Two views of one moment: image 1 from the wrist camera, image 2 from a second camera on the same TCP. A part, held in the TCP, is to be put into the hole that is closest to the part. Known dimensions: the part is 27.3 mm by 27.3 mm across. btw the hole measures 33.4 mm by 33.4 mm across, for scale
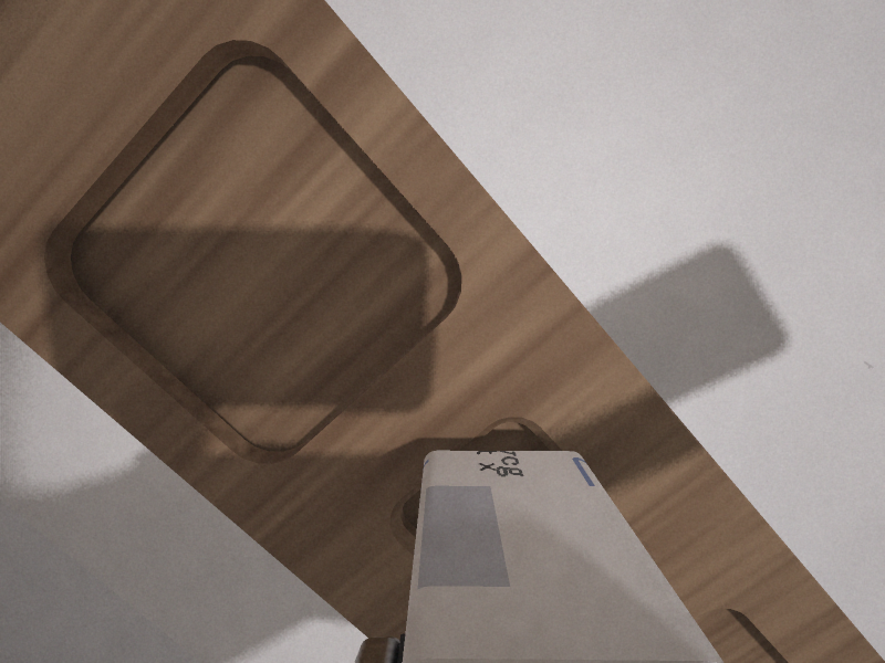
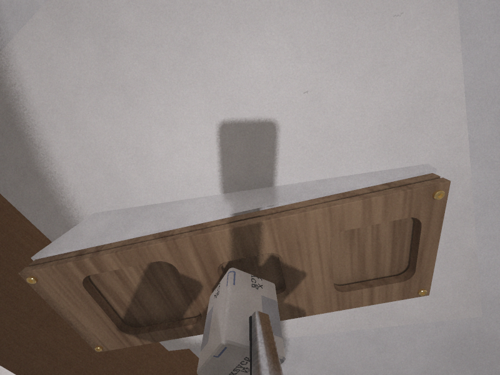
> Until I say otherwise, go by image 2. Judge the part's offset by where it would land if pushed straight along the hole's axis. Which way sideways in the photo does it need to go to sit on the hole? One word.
right

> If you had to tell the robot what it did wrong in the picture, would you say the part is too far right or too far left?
I'd say it's too far left.

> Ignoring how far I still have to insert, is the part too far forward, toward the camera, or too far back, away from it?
It's too far forward.
